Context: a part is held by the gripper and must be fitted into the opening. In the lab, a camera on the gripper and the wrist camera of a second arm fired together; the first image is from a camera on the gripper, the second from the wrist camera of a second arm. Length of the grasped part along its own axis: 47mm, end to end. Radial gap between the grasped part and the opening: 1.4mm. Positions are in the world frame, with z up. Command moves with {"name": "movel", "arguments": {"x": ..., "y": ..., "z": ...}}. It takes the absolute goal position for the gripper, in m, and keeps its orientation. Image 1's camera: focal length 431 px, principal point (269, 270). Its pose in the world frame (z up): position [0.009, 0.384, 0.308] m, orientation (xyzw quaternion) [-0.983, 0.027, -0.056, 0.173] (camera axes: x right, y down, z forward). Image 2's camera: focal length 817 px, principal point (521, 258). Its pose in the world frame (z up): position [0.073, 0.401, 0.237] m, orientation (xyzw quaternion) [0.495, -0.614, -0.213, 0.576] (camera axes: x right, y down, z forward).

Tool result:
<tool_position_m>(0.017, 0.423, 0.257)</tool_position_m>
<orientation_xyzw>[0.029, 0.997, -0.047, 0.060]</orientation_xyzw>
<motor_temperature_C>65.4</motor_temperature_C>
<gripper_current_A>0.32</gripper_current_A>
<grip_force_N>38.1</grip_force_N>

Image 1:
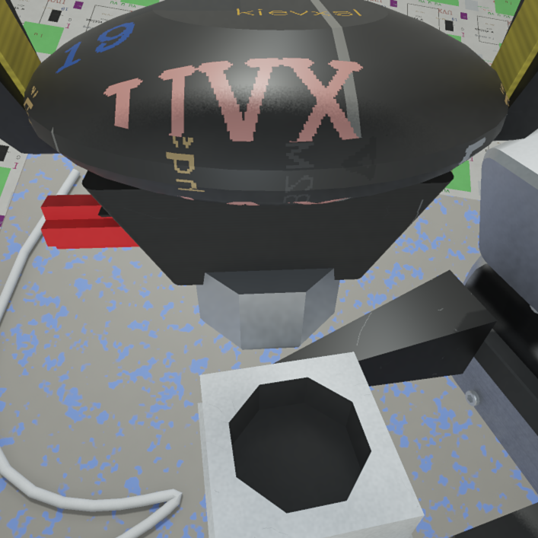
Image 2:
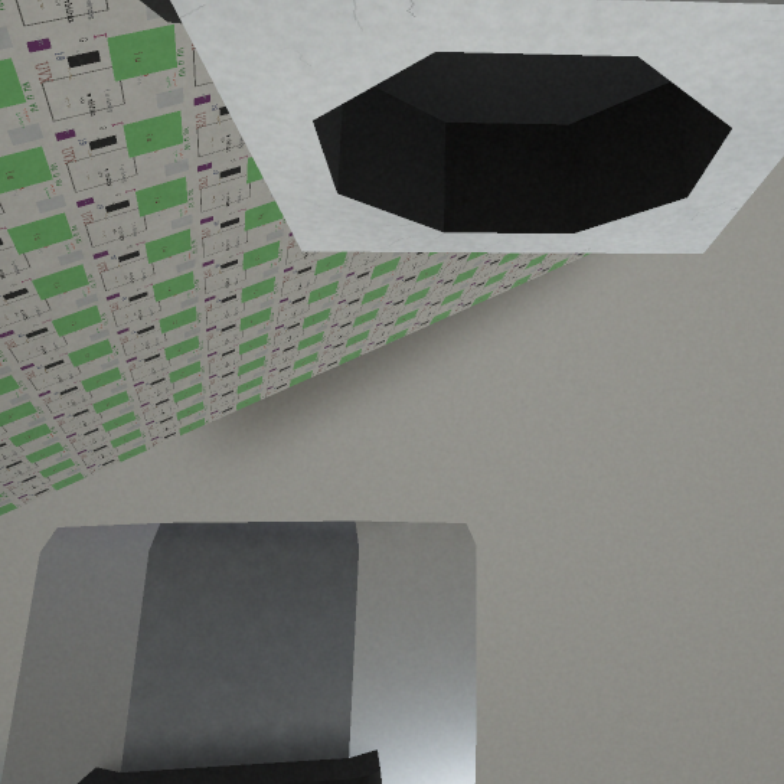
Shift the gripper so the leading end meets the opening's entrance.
{"name": "movel", "arguments": {"x": 0.023, "y": 0.399, "z": 0.244}}
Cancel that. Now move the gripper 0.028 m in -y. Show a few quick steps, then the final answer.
Now at (0.017, 0.423, 0.257)
Move by (0.000, -0.028, 0.000)
x: 0.017 + 0.000 = 0.017
y: 0.423 - 0.028 = 0.395
z: 0.257 + 0.000 = 0.257
So: {"name": "movel", "arguments": {"x": 0.017, "y": 0.395, "z": 0.257}}
